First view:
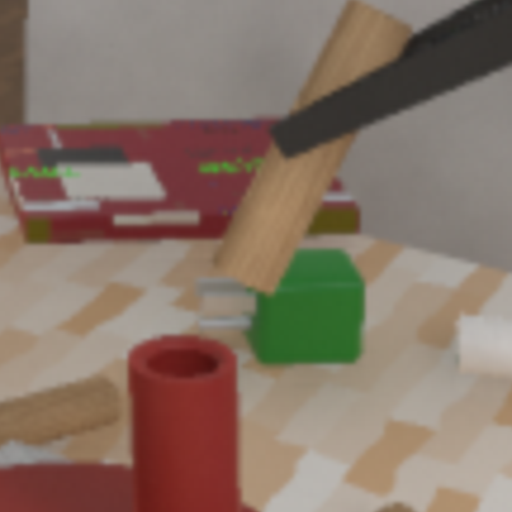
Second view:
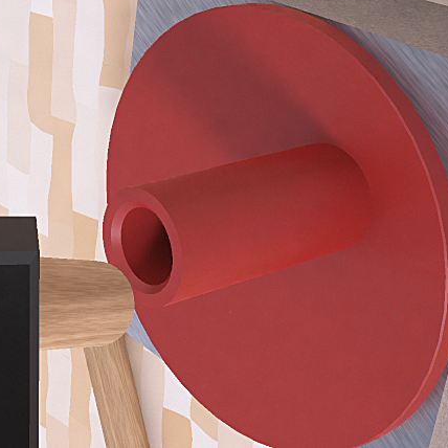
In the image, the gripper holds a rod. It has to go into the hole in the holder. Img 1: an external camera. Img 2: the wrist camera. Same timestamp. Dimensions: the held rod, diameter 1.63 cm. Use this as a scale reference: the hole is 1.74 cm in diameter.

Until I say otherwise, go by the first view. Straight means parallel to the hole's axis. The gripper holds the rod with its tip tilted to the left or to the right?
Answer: The tip is tilted to the left.
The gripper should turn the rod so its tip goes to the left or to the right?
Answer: So the tip goes to the right.
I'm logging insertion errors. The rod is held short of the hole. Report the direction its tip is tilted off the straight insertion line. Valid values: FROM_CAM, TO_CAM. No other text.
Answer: TO_CAM
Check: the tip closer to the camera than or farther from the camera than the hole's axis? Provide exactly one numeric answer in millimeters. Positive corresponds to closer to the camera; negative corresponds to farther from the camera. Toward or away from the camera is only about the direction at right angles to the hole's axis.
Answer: 6.9
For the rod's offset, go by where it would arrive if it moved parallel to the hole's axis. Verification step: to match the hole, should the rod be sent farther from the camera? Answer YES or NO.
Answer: YES
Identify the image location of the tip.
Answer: (242, 276)
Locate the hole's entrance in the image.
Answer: (182, 358)
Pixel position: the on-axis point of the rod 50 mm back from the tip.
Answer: (339, 91)
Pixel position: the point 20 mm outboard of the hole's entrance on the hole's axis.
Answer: (179, 283)
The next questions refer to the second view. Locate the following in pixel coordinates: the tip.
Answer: (95, 303)
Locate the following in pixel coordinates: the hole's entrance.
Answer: (140, 247)
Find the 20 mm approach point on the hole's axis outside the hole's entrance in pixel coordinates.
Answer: (65, 268)
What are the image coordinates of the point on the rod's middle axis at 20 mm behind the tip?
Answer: (44, 303)
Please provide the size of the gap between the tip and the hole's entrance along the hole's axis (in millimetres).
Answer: 24.9 mm
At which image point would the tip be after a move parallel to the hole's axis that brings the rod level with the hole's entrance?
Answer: (192, 274)
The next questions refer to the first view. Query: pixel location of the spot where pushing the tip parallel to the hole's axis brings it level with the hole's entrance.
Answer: (244, 371)
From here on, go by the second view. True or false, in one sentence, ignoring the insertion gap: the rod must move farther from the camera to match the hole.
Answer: True, it must move farther from the camera.
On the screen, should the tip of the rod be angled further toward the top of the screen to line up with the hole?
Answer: Yes
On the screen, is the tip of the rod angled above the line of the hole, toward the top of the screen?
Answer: No
